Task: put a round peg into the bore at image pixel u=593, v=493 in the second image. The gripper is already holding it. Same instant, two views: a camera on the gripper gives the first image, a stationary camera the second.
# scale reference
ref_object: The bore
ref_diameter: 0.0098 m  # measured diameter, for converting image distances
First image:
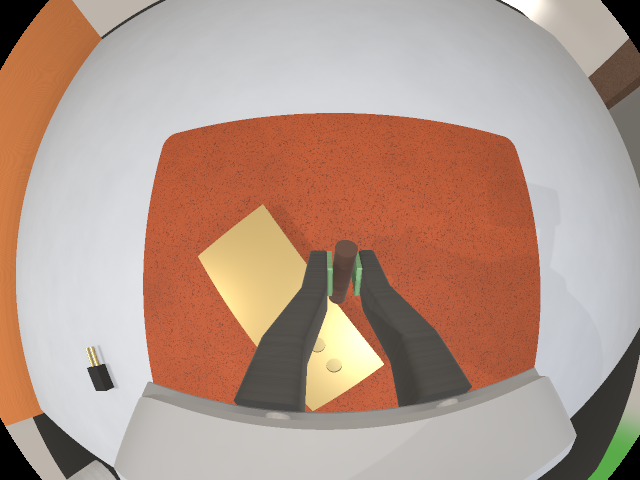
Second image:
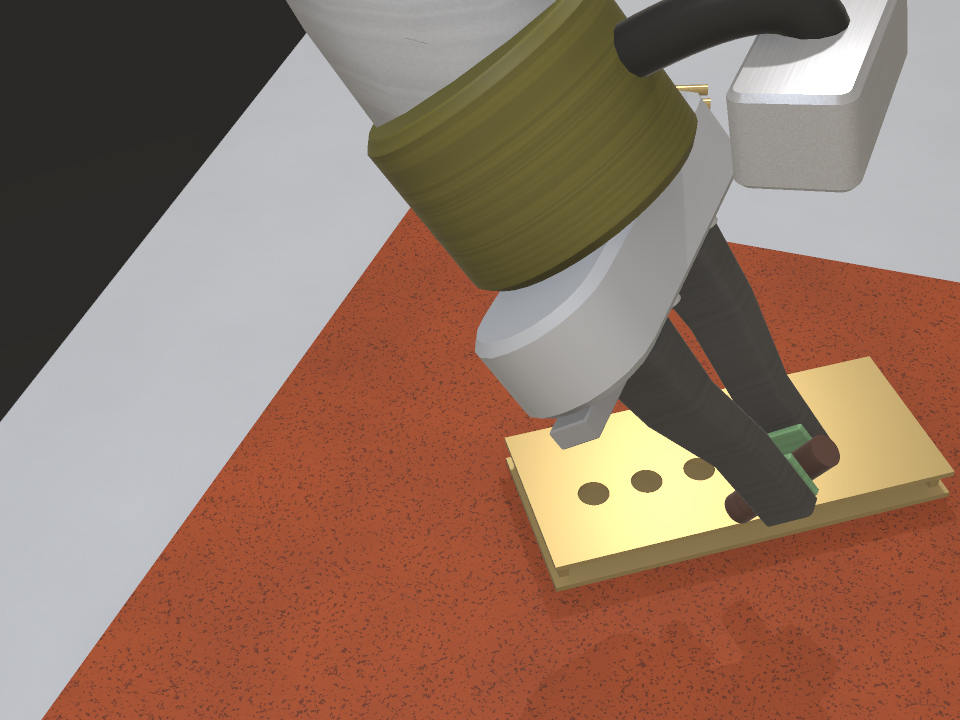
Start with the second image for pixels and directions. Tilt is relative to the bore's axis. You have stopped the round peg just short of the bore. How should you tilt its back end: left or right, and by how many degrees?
Left, 32°
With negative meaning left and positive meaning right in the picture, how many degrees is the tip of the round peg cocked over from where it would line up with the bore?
-32°
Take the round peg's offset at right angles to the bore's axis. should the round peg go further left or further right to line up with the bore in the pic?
further left
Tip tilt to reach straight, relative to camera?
13° toward the camera.
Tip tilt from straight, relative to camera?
13° away from the camera.
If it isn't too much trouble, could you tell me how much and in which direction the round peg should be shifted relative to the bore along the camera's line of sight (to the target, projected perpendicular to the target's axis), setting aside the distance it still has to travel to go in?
12.3 mm away from the camera
